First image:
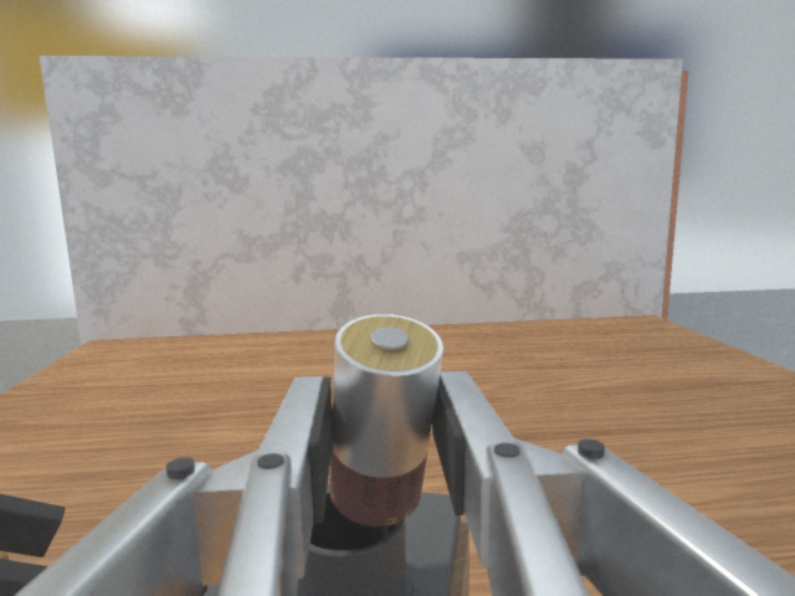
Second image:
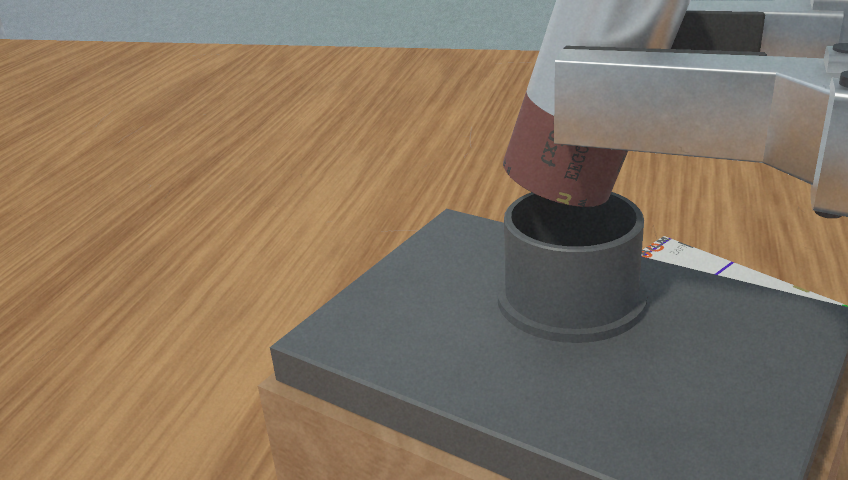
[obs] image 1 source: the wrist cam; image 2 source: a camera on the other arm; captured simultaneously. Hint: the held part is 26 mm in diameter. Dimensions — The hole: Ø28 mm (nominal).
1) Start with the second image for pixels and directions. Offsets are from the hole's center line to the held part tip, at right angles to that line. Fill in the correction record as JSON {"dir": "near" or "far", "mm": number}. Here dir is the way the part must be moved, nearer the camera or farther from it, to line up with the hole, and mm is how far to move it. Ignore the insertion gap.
{"dir": "near", "mm": 9}
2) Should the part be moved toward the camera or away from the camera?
toward the camera
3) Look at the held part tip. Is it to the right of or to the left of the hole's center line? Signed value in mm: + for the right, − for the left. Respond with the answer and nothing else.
-4
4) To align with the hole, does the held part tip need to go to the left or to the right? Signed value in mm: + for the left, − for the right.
-4
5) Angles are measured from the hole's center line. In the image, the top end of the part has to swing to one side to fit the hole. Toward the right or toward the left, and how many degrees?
Toward the left, 18°
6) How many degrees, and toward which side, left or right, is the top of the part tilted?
18 degrees, right
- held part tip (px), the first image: [375, 488]
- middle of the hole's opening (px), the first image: [348, 517]
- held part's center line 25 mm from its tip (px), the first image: [382, 420]
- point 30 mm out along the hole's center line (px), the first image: [343, 414]
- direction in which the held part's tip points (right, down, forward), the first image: [-0.09, 0.87, 0.48]
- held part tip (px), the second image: [555, 179]
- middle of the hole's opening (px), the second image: [573, 215]
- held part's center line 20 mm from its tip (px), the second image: [584, 100]
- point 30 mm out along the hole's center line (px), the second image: [576, 88]
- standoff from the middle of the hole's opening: 5 mm
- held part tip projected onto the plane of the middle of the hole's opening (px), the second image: [555, 197]
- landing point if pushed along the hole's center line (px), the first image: [376, 503]
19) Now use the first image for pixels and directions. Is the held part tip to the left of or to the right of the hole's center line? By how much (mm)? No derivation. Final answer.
8 mm right
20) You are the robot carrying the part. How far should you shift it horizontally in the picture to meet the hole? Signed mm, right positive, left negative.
-8 mm
